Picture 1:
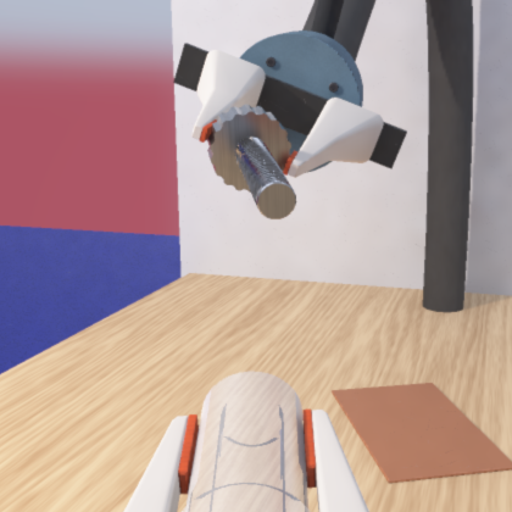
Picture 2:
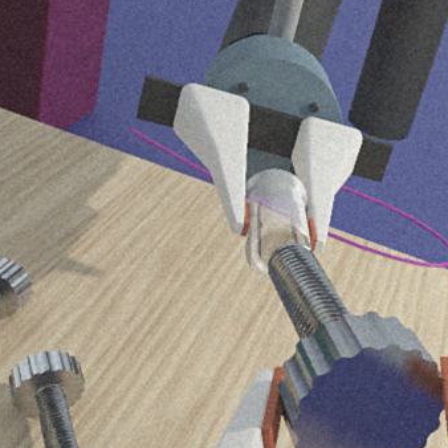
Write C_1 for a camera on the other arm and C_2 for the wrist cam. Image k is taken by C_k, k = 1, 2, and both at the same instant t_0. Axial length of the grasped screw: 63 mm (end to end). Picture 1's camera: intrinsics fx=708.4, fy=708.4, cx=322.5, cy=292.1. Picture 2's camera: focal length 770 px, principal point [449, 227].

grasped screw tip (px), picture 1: [276, 201]
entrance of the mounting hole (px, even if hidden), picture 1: [252, 413]
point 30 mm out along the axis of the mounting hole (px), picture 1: [255, 347]
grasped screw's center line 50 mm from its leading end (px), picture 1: [251, 153]
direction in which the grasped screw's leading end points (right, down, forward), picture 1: [0.23, 0.44, -0.87]
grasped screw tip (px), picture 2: [291, 263]
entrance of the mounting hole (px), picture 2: [278, 251]
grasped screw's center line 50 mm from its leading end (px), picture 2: [351, 375]
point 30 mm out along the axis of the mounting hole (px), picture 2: [281, 294]
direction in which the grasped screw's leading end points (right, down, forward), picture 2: [-0.40, -0.39, 0.83]
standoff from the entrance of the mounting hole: 66.8 mm
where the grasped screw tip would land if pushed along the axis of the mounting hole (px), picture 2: [281, 171]
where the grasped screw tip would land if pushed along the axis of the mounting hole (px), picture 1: [278, 297]
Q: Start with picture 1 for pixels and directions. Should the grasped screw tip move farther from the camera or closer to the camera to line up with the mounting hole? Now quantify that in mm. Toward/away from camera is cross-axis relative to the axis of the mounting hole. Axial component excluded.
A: farther, 28.0 mm
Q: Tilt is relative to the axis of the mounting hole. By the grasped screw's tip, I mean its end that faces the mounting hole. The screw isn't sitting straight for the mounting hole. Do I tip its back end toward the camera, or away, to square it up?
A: Away
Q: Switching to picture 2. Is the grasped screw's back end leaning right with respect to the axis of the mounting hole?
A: yes
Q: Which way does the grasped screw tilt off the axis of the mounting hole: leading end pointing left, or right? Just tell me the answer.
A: left
